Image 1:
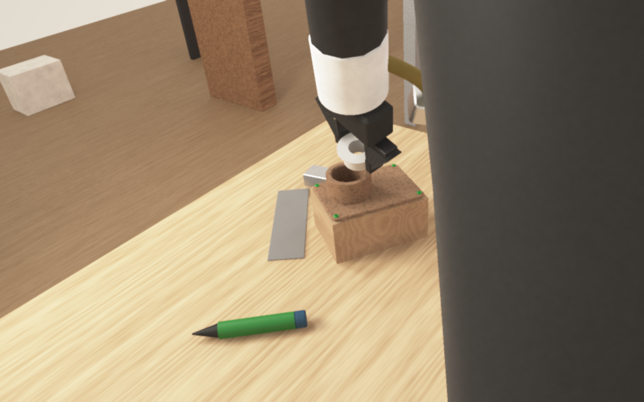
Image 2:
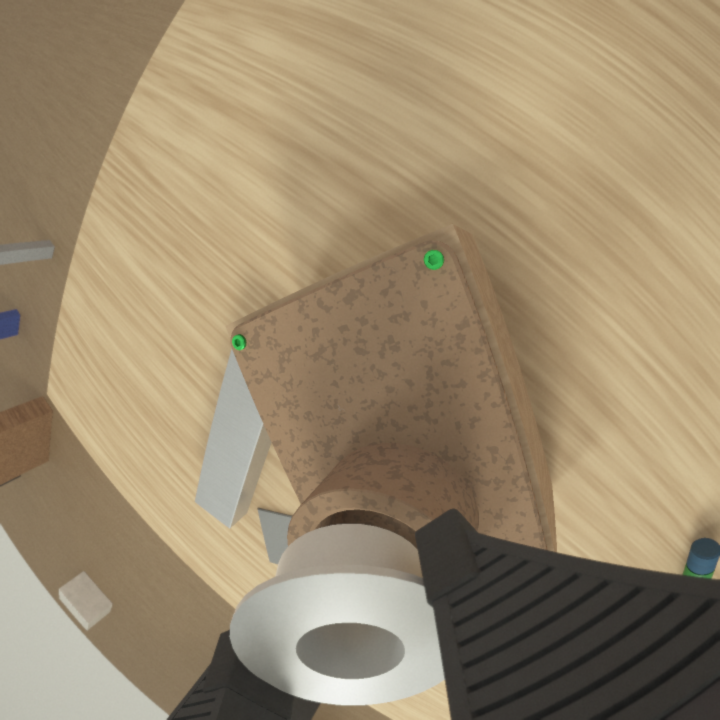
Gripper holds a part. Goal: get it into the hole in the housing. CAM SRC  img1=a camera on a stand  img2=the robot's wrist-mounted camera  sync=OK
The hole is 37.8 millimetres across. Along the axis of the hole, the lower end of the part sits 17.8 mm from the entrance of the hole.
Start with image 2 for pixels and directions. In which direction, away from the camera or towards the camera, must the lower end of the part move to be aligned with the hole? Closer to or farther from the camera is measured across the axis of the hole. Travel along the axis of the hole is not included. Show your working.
Image 2: leading end at (352, 580), hole at (370, 568)
Image 1: leading end at (358, 159), hole at (348, 172)
Let g be the gap along the axis, d the offset away from image 2's camera, and s the offset to the right in image 2
s ≈ -2.5 mm
In image 2 it looks 4.4 mm out along the axis: 0.74 g + 0.68 d + 0.01 s = 4.4
In image 1 it looks 12.7 mm across the axis (right is positive): -0.91 d - 0.41 s = 12.7
Solving: g = 17.8 mm, d = -12.8 mm
Answer: Away
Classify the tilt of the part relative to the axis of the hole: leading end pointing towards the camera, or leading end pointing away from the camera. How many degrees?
Away, 8°
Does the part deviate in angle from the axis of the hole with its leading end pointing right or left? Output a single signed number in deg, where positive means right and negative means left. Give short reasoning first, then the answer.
Leading end at (352, 580)
20 mm back along its center line: (350, 652)
If it were straight, that would be at (312, 646)
The difference has a component of 35.7 px right
At about 5.34 px/mm, that's 35.7 / 5.34 = 6.7 mm
Its back end leans asin(6.7 / 20) = 20° that way, so its leading end points left
Answer: -20
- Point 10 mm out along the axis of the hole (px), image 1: (347, 164)
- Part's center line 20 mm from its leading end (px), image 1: (357, 147)
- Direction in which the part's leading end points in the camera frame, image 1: [0.11, 0.56, 0.82]
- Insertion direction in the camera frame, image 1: [0.10, 0.82, 0.56]
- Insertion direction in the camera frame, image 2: [0.36, -0.24, 0.90]
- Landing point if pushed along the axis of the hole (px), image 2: (378, 534)
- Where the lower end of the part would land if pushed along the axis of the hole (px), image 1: (359, 172)
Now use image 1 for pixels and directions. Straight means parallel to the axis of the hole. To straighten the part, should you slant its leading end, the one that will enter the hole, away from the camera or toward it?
toward
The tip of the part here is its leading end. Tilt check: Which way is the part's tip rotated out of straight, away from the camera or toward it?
The tip is rotated 21° away from the camera.
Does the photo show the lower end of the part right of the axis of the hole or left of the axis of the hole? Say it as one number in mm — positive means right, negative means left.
12.8
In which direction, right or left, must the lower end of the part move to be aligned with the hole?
Left
